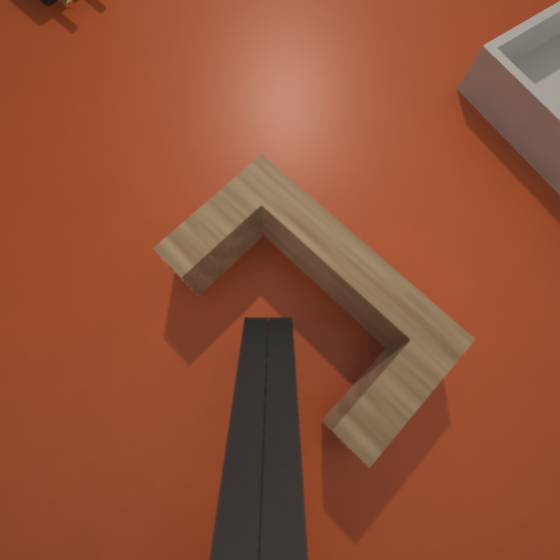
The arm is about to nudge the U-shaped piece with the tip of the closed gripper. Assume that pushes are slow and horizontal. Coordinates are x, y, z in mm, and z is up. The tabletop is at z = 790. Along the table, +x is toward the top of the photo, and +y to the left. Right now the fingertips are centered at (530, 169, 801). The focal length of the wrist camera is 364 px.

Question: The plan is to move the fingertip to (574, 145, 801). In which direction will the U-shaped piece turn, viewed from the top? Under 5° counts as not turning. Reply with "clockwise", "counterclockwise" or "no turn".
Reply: clockwise

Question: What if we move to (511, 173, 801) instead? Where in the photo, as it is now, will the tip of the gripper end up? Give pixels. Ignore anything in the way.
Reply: (256, 390)

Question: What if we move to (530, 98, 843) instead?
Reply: (531, 322)

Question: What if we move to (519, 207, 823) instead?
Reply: (146, 366)

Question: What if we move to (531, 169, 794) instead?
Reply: (269, 338)
